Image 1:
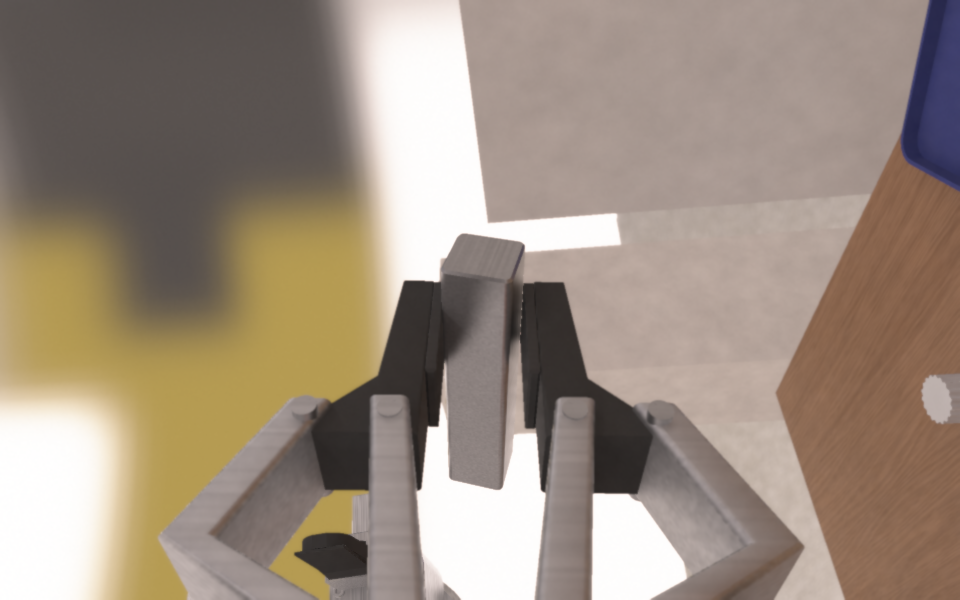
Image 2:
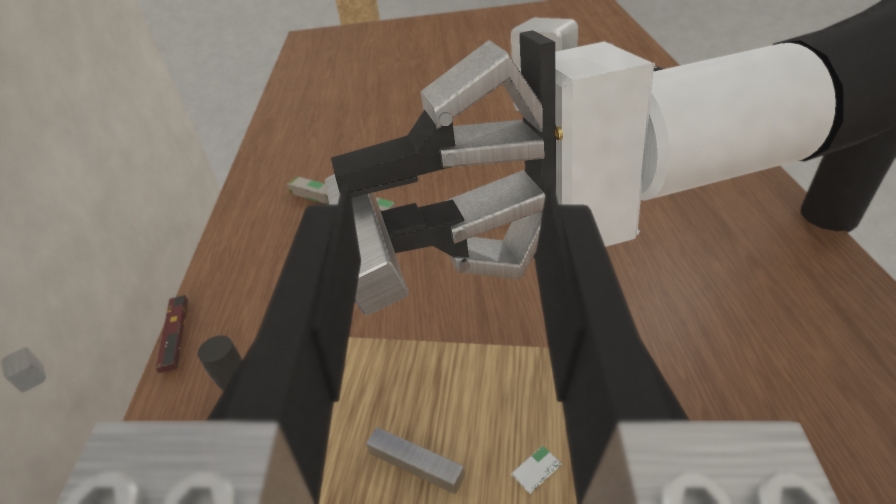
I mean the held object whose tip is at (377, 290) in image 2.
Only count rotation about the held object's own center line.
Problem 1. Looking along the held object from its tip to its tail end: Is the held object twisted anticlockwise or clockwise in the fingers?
anticlockwise
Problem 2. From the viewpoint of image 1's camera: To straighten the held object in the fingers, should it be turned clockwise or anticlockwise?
anticlockwise
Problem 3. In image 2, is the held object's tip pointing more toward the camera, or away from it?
toward
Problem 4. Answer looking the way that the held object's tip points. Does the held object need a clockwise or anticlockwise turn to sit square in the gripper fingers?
anticlockwise
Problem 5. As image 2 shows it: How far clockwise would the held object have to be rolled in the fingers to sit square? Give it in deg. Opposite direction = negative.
14
